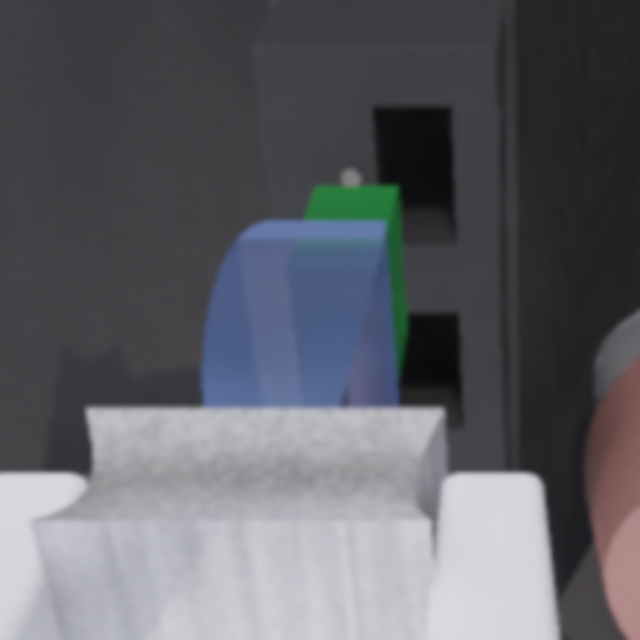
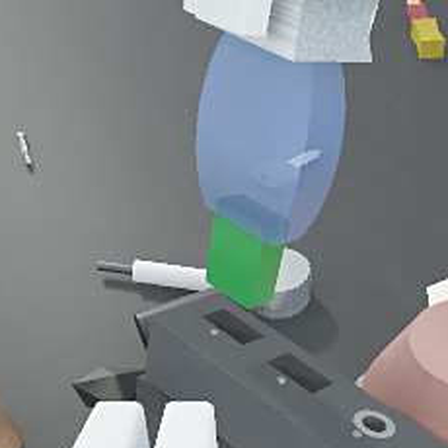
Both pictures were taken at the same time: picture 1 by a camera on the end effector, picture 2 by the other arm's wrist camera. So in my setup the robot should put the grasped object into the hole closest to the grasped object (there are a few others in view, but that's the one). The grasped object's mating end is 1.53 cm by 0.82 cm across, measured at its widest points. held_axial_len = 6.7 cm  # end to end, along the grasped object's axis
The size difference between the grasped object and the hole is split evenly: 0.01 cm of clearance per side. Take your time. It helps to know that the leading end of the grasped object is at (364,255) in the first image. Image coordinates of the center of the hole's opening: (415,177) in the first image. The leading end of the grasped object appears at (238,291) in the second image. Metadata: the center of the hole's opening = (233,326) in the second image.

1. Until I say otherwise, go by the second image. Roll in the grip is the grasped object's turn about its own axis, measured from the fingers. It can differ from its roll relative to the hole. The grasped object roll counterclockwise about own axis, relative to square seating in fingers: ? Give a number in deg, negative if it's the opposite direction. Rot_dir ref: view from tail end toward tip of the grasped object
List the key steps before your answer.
Across its tip, its midline runs from (217,278) to (259,305)
Square in the fingers, that would run from (217,278) to (259,305)
So it's rolled about 0°
Answer: 0

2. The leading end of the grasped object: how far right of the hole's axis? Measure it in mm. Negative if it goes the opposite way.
-0.4

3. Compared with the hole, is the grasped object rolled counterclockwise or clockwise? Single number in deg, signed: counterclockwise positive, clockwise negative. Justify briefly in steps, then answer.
Across its tip, its midline runs from (217,278) to (259,305)
Matched to the hole, that would run from (217,278) to (259,305)
So it's rolled about 0°
Answer: 0

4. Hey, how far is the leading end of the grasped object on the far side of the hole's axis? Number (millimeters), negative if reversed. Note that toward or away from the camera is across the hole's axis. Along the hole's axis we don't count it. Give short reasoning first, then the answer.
The second image: tip at (238,291), hole at (233,326)
The first image: tip at (364,255), hole at (415,177)
Let g be the gap along the axis, d the offset away from the second image's camera, and s the offset to the right in the second image
s ≈ -0.4 mm
In the second image it looks 8.3 mm out along the axis: 0.87 g + 0.5 d = 8.3
In the first image it looks 8.7 mm out along the axis: 0.37 g - 0.76 d + 0.54 s = 8.7
Solving: g = 12.7 mm, d = -5.5 mm
Answer: -5.5

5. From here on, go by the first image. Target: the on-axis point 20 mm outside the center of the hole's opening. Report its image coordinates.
(400,253)

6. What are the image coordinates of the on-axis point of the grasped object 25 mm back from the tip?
(334,371)

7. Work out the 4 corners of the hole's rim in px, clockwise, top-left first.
(371,105), (451,106), (457,245), (381,245)

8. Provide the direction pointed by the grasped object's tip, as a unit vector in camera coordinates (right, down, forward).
[0.00, -0.61, 0.79]

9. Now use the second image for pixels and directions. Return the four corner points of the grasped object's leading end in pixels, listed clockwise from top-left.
(206,281), (228,275), (270,301), (248,309)

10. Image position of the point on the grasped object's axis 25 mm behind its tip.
(257,189)

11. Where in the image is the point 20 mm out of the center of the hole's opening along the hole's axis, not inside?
(246,254)

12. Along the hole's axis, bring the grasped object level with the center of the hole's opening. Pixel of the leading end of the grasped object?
(229,336)

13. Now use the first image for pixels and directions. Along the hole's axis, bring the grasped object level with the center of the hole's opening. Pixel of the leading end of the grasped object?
(376,206)

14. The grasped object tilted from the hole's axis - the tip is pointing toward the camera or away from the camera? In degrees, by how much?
0°
